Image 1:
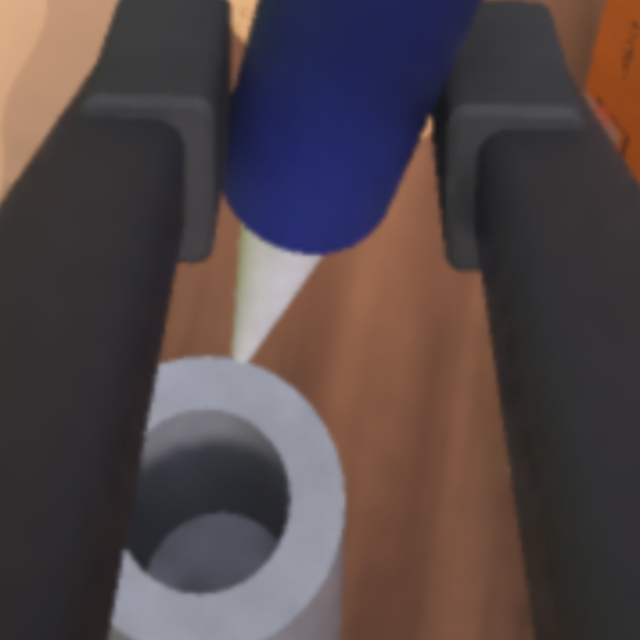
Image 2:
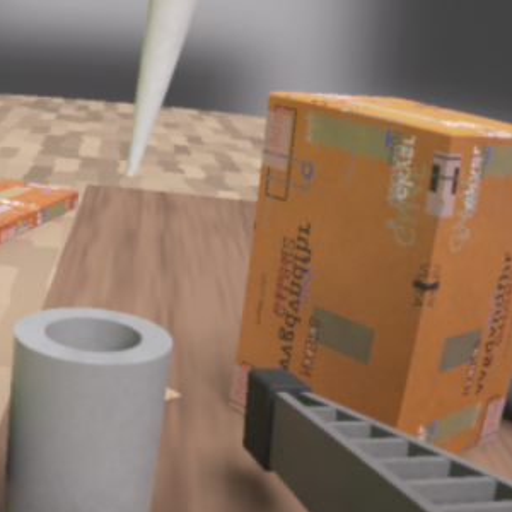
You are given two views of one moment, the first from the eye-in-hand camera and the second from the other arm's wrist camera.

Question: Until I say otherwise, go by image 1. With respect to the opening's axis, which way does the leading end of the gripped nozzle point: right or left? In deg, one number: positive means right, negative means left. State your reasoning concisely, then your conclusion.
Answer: Leading end at (241,352)
50 mm back along its center line: (349,46)
If it were straight, that would be at (211,47)
The difference has a component of 136.6 px right
At about 16.44 px/mm, that's 136.6 / 16.44 = 8.3 mm
Its rear end leans asin(8.3 / 50) = 10° that way, so its leading end points left
=> -10
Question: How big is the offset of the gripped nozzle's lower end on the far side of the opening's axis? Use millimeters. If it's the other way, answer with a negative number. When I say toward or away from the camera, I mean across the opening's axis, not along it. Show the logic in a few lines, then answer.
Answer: Image 1: leading end at (241,352), opening at (202,498)
Image 2: leading end at (130,175), opening at (93,334)
Let g be the gap along the axis, d the offset away from image 1's camera, and s the offset to the right in image 1
s ≈ 5.0 mm
In image 1 it looks 10.1 mm out along the axis: 0.29 g + 0.96 d - 0.05 s = 10.1
In image 2 it looks 25.7 mm out along the axis: 0.94 g + 0.32 d + 0.11 s = 25.7
Solving: g = 25.7 mm, d = 3.0 mm
=> +3.0
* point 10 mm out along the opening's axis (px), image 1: (196,463)
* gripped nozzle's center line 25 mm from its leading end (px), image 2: (167,23)
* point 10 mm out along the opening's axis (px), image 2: (98,275)
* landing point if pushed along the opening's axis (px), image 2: (116,326)
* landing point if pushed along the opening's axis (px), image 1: (251,455)
